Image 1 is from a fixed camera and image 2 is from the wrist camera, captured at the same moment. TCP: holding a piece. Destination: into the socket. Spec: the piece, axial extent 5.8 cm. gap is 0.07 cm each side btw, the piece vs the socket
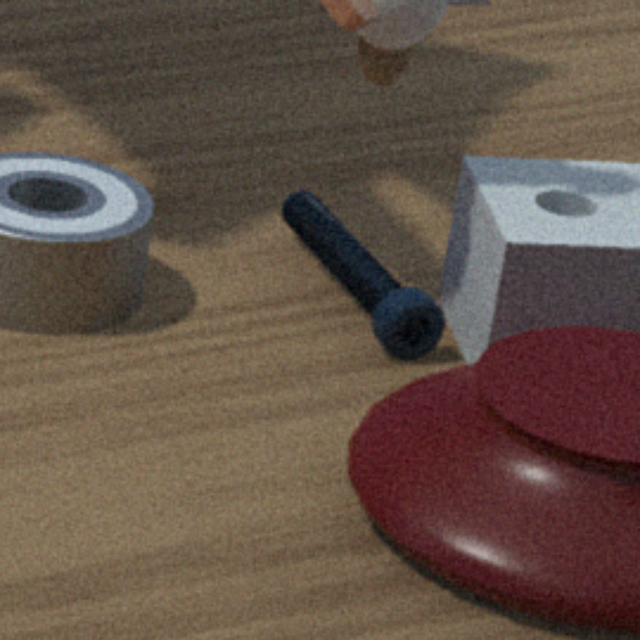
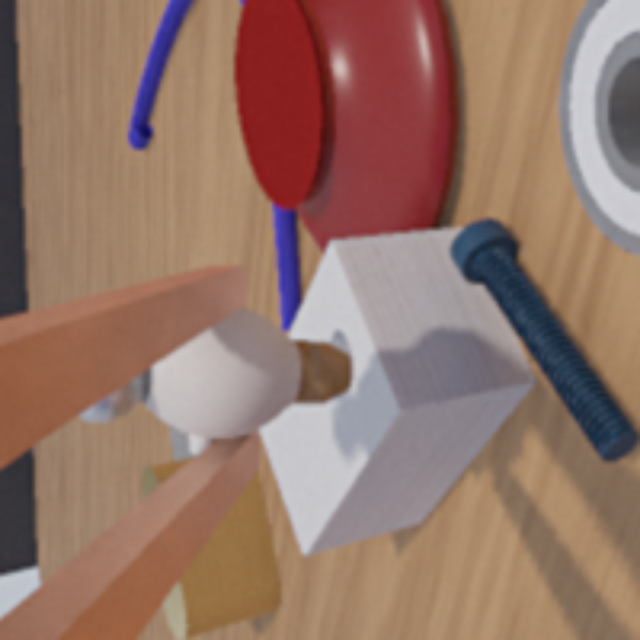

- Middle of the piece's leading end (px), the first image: (381, 75)
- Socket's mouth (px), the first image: (566, 203)
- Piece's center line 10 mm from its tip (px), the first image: (389, 28)
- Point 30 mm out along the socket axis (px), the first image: (596, 47)
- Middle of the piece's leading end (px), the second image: (346, 373)
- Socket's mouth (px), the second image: (341, 359)
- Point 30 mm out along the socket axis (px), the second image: (182, 386)
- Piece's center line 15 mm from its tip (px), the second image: (249, 371)
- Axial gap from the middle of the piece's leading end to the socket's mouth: 15.1 mm
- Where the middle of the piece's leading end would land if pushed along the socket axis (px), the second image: (431, 357)
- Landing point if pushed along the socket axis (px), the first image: (369, 152)
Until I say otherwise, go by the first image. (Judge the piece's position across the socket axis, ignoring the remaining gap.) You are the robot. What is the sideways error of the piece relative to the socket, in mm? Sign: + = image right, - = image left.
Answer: -36.9 mm
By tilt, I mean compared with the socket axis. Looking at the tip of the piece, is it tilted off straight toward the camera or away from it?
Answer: Away
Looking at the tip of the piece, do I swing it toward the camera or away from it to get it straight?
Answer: Toward
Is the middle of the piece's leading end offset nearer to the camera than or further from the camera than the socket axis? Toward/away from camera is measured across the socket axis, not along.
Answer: Further
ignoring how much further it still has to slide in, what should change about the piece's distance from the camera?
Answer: make it closer
